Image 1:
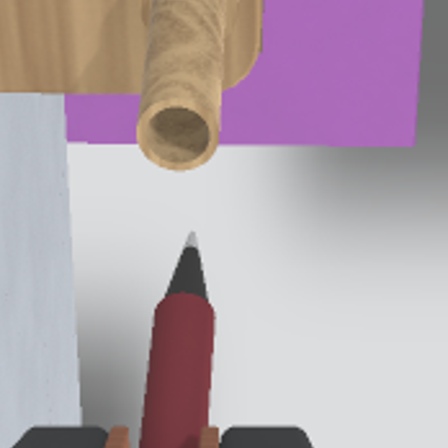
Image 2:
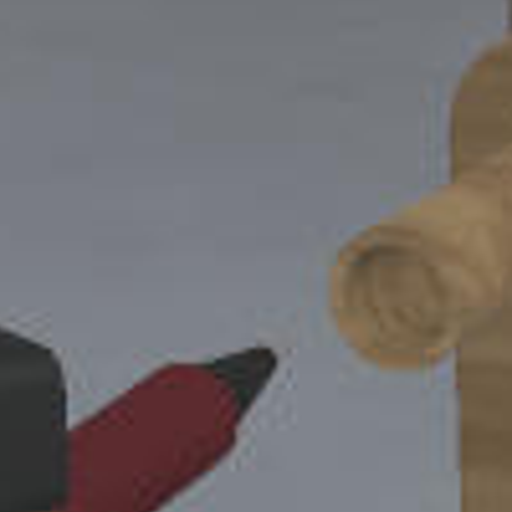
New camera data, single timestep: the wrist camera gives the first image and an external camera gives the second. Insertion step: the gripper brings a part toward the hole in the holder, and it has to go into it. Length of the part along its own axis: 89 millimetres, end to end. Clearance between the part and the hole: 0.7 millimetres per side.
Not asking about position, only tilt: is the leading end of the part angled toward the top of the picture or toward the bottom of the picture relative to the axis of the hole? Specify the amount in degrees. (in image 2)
1° up
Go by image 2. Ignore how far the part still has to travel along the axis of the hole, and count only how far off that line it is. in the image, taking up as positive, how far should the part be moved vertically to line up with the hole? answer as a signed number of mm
-2.7 mm
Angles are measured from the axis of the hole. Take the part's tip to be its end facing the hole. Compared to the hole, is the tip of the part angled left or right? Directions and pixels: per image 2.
Left.
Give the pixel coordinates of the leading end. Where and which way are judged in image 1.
(192, 233)
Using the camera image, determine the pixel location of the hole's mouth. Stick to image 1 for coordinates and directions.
(177, 135)
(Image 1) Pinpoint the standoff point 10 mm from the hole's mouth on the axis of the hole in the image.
(174, 178)
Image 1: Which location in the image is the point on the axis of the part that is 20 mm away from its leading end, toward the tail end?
(182, 343)
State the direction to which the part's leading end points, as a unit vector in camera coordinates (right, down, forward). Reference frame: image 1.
[0.03, -0.74, 0.67]
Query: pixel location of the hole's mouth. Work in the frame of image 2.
(395, 300)
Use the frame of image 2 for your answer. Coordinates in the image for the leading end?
(286, 343)
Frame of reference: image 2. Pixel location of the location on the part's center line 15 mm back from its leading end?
(189, 414)
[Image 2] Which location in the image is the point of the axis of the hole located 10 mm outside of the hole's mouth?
(335, 339)
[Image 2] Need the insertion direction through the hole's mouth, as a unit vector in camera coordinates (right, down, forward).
[0.36, -0.24, 0.90]
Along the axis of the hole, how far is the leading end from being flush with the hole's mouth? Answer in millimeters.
19.9 mm
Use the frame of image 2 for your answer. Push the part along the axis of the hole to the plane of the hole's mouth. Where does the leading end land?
(411, 266)
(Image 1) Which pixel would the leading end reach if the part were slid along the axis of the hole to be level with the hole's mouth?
(198, 144)
